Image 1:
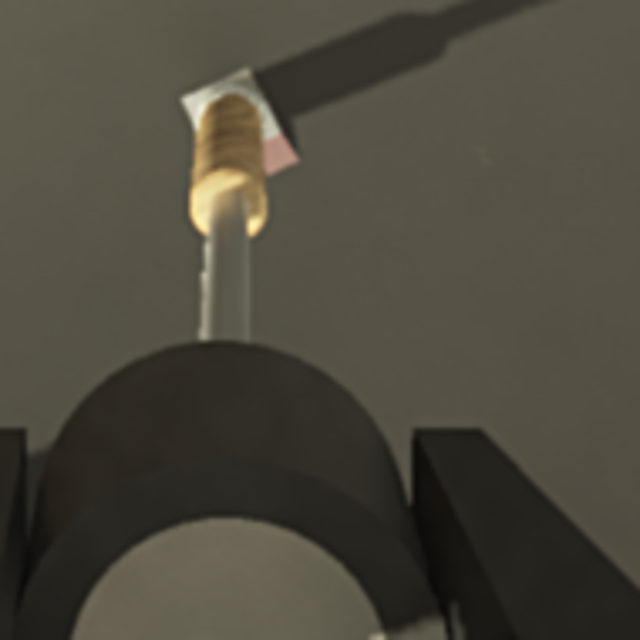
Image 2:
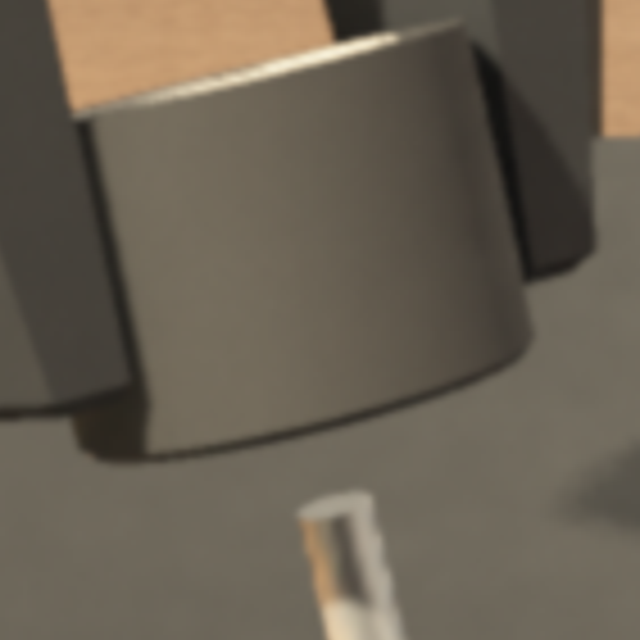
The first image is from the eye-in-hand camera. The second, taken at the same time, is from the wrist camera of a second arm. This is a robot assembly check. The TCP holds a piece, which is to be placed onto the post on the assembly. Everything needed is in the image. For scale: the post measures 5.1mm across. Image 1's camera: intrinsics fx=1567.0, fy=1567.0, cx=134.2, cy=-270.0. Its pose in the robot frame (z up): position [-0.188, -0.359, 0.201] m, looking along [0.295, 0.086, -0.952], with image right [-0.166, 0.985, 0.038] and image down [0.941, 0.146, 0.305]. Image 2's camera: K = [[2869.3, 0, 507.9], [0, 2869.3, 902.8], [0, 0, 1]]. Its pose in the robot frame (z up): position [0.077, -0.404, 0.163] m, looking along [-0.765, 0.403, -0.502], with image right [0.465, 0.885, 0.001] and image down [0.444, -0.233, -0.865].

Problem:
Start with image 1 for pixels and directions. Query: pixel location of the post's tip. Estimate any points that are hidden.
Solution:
[221, 469]

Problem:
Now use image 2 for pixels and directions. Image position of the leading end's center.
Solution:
[309, 401]

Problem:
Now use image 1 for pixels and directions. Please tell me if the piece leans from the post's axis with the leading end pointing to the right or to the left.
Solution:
left

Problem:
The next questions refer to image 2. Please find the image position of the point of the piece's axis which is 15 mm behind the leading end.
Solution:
[251, 173]

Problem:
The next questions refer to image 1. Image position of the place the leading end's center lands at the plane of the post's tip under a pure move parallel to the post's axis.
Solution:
[222, 470]

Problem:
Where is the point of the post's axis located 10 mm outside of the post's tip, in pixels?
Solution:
[220, 539]

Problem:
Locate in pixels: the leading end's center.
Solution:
[220, 520]

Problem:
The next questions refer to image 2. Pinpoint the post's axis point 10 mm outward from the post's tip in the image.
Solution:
[298, 361]

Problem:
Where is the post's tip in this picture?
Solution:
[334, 505]

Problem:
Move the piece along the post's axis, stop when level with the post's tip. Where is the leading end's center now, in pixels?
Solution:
[335, 505]

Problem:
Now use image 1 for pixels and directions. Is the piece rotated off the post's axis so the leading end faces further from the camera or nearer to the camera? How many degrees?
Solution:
5° further

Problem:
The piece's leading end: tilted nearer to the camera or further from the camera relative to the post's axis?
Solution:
further

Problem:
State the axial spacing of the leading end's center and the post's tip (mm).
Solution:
7.3
